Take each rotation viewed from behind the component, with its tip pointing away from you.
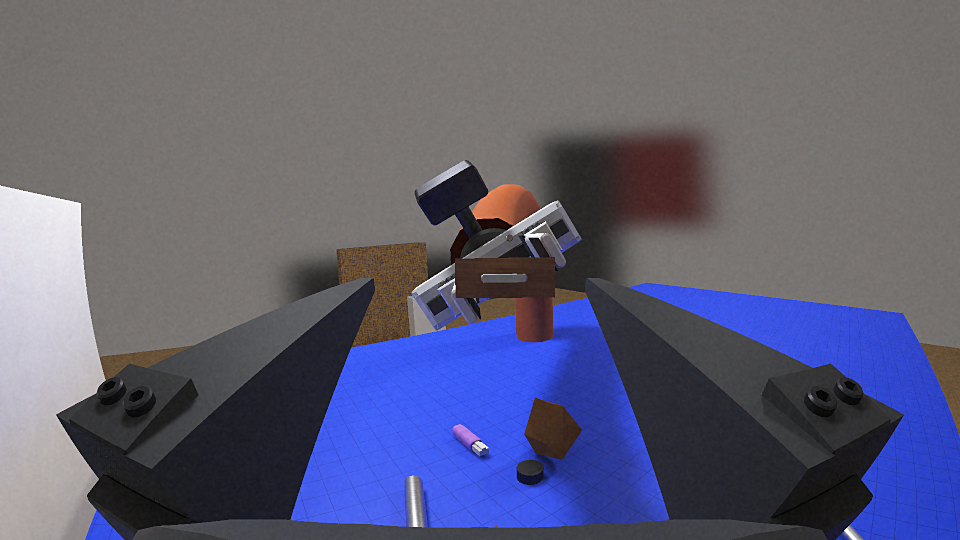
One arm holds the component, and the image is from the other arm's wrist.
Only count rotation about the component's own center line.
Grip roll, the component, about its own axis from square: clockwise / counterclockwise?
Counterclockwise
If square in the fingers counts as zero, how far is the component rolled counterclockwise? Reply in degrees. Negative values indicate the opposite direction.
+31
